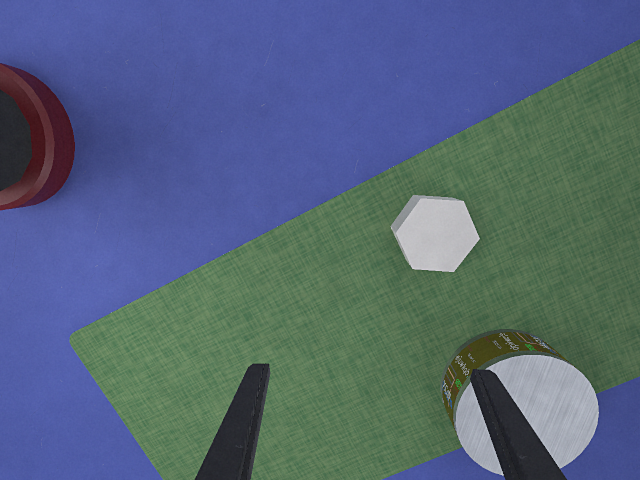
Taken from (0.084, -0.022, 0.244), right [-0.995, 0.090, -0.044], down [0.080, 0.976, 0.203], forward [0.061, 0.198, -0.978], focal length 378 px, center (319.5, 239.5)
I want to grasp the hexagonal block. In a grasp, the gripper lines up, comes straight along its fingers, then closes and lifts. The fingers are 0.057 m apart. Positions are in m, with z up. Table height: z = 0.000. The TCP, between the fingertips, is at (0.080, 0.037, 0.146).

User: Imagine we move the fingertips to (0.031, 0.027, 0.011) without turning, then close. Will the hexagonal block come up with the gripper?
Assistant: Yes

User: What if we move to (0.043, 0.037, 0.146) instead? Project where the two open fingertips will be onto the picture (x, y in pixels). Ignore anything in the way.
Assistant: (399, 360) and (607, 365)

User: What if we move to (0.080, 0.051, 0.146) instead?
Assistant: (275, 412) and (471, 418)

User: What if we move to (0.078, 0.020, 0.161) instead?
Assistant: (259, 338) and (502, 344)

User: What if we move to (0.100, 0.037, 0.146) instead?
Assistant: (201, 370) and (398, 376)

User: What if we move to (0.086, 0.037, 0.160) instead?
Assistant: (235, 398) and (464, 405)

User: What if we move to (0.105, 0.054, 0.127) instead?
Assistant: (215, 388) and (379, 392)

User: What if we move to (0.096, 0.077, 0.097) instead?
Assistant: (262, 393) and (393, 397)
